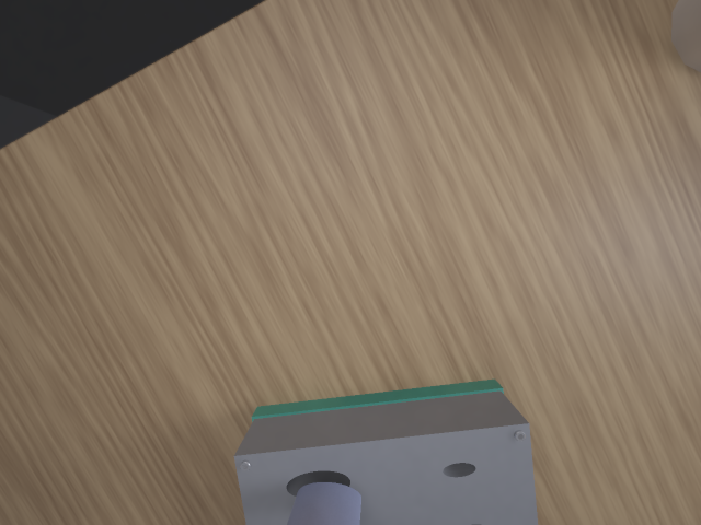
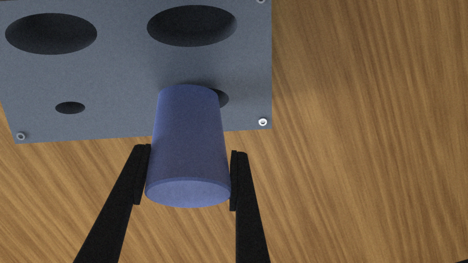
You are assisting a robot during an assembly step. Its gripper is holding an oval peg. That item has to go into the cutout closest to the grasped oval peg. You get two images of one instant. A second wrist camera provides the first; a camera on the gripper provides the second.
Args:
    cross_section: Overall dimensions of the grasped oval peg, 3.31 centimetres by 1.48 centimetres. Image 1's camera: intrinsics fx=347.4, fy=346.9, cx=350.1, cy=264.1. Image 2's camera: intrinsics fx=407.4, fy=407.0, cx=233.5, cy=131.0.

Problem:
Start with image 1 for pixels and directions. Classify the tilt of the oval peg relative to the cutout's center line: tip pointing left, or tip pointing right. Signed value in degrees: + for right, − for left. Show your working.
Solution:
Tip at [329, 494]
10 mm back along its center line: [326, 509]
If it were straight, that would be at [327, 510]
The difference has a component of 1.4 px left
At about 2.07 px/mm, that's 1.4 / 2.07 = 0.7 mm
Its tail end leans asin(0.7 / 10) = 4° that way, so its tip points right
=> 4

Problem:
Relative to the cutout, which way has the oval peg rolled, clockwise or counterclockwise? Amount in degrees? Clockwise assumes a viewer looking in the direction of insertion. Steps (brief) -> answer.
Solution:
Across its tip, its midline runs from [300, 492] to [359, 497]
Matched to the cutout, that would run from [300, 496] to [358, 492]
So it's rolled about 8° clockwise
=> Clockwise, 8°

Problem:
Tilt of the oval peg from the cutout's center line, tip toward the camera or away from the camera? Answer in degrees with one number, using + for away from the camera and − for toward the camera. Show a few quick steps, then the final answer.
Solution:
Tip at [329, 494]
10 mm back along its center line: [326, 509]
If it were straight, that would be at [327, 510]
The difference has a component of 0.6 px toward the camera
At about 1.9 px/mm, that's 0.6 / 1.9 = 0.3 mm
Its tail end leans asin(0.3 / 10) = 2° that way, so its tip points away from the camera
=> 2

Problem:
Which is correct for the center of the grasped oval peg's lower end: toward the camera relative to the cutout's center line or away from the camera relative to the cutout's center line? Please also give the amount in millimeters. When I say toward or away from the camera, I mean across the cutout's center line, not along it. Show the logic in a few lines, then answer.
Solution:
Image 1: tip at [329, 494], cutout at [318, 485]
Image 2: tip at [188, 95], cutout at [199, 100]
Let g be the gap along the axis, d the offset away from image 1's camera, and s the offset to the right in image 1
s ≈ 6.3 mm
In image 1 it looks 3.4 mm out along the axis: 0.63 g + 0.78 d - 0.02 s = 3.4
In image 2 it looks -1.9 mm out along the axis: 0.4 g - 0.91 d - 0.08 s = -1.9
Solving: g = 2.4 mm, d = 2.6 mm
=> Away, 2.6 mm
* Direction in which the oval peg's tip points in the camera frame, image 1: [0.09, -0.06, 0.99]
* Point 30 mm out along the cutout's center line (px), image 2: [197, 124]
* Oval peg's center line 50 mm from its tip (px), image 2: [188, 143]
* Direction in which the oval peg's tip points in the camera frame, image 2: [-0.10, -0.50, 0.86]
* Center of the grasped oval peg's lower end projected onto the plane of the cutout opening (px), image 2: [188, 94]
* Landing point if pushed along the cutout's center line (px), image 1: [329, 491]
